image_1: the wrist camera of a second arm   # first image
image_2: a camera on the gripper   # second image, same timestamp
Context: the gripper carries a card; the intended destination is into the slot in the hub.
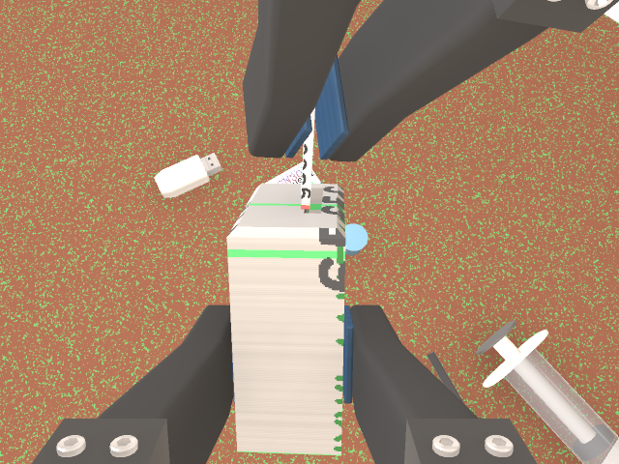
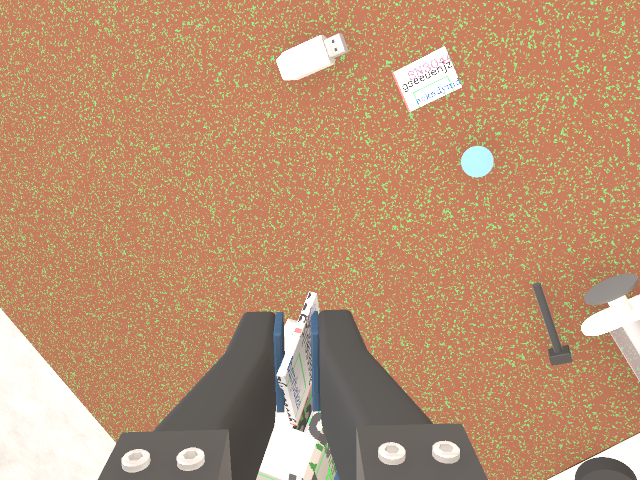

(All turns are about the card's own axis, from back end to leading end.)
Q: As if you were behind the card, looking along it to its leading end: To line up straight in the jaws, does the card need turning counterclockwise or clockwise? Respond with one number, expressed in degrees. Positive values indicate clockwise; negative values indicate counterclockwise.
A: -20

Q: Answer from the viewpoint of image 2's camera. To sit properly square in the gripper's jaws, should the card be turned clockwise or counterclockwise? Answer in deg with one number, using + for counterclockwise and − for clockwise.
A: 20

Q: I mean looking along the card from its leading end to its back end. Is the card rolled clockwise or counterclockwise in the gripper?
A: Counterclockwise
